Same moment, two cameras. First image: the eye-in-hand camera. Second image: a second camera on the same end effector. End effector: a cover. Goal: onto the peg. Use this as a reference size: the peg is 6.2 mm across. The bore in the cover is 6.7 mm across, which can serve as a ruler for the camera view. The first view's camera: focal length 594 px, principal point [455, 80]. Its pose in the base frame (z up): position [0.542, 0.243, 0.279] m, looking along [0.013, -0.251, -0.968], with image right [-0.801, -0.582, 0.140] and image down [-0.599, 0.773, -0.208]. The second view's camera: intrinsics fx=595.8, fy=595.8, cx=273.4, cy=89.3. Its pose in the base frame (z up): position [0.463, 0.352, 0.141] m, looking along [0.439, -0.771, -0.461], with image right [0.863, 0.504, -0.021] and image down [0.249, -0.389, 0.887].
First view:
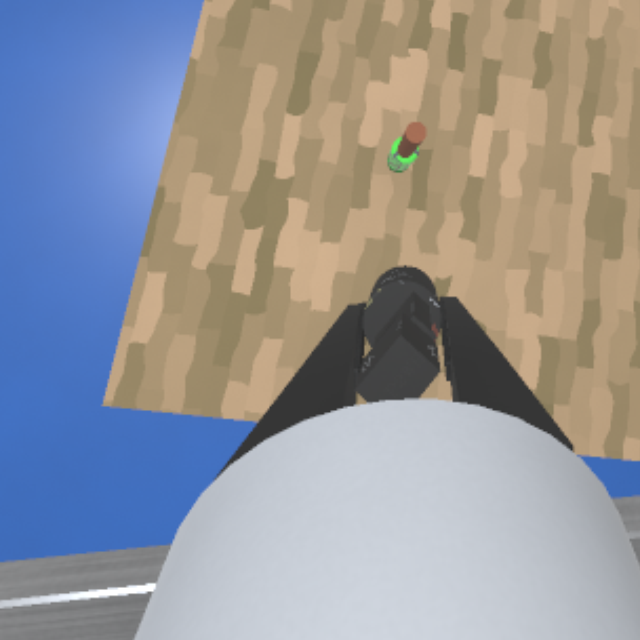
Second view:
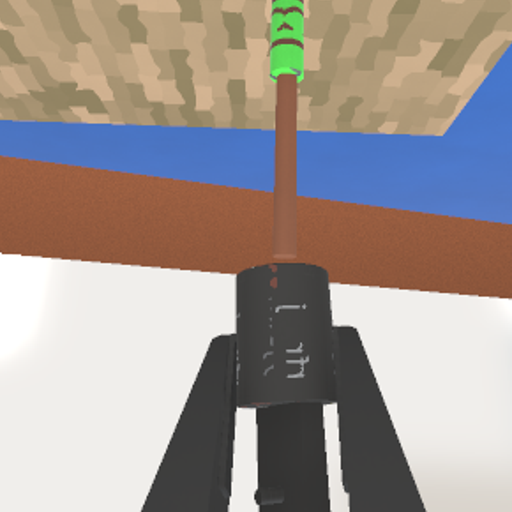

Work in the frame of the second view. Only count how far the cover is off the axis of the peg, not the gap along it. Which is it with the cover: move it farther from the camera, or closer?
Move it farther from the camera, 44 mm.
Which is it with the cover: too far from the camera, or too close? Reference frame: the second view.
Too close to the camera, 44 mm.
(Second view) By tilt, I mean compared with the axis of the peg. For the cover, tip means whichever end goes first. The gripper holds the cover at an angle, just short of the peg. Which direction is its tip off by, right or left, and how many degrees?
Left, 4 degrees
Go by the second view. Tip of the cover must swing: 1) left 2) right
2
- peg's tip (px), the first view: [416, 132]
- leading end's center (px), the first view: [403, 300]
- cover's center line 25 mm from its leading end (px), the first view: [402, 325]
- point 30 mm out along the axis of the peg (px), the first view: [425, 116]
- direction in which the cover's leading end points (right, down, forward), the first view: [-0.07, 0.15, 0.99]
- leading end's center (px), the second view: [281, 274]
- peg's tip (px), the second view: [284, 256]
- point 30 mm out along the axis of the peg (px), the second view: [282, 385]
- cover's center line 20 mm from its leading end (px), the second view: [287, 397]
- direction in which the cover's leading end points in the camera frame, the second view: [-0.04, -0.85, 0.52]
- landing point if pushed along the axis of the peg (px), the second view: [282, 207]
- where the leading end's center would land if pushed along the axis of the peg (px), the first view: [401, 293]
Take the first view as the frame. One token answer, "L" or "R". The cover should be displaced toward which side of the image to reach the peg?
R
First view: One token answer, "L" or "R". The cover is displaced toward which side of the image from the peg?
L
